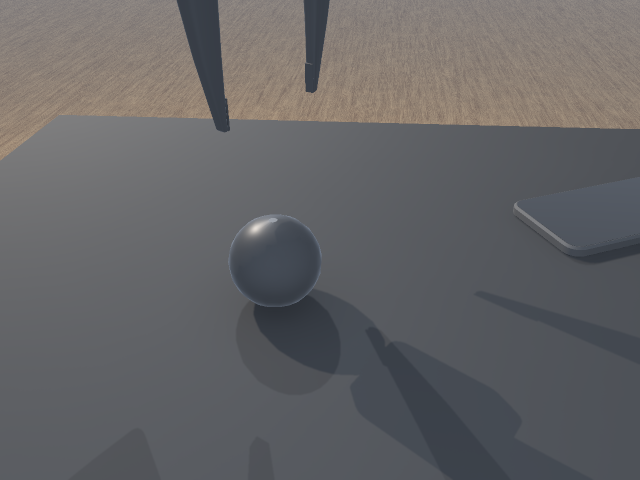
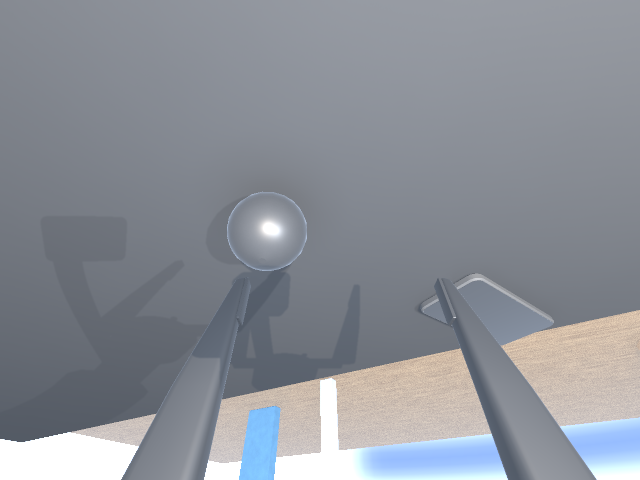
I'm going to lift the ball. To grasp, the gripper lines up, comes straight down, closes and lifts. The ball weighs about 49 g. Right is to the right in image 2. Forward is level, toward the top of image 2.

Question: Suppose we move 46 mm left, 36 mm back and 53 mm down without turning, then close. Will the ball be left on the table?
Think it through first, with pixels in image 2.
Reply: Open fingertips: (203, 250) and (324, 250)
Their height above the table: 45 mm
Way in: clear.
The fingers overlap it by 9 mm from their tips.
They meet a corner or a slope.
That's too steep for friction to hold.
Answer: Yes.
